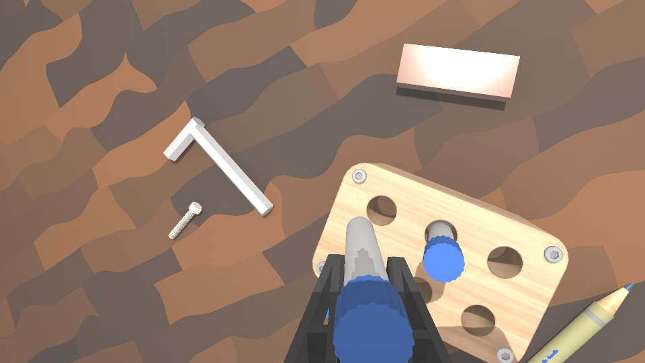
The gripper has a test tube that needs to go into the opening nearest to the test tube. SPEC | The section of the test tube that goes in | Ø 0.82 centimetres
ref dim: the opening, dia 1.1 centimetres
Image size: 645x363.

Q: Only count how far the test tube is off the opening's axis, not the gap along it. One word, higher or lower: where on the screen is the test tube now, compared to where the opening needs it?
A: lower
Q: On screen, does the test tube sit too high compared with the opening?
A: No
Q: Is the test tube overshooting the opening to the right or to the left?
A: left
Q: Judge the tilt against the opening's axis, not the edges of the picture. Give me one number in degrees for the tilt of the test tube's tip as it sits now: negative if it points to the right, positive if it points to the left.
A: +12°
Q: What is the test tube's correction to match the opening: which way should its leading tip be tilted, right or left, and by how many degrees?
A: Right, 12 degrees
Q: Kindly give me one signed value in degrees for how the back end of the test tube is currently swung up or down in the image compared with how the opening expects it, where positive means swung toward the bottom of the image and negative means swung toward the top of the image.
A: +2°
